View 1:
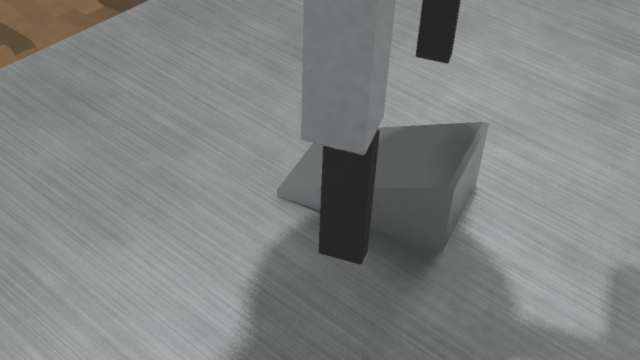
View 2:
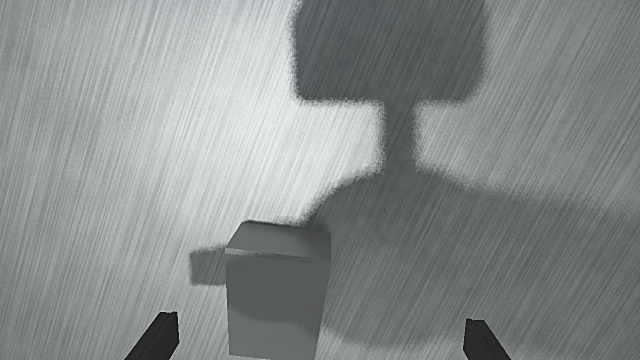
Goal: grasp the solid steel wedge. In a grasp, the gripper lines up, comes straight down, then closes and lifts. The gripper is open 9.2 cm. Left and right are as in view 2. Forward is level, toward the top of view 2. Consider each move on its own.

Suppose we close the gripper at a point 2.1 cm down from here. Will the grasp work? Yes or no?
Yes

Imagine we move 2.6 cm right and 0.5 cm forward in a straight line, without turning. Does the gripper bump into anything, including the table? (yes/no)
no

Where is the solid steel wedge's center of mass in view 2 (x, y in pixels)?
(278, 287)
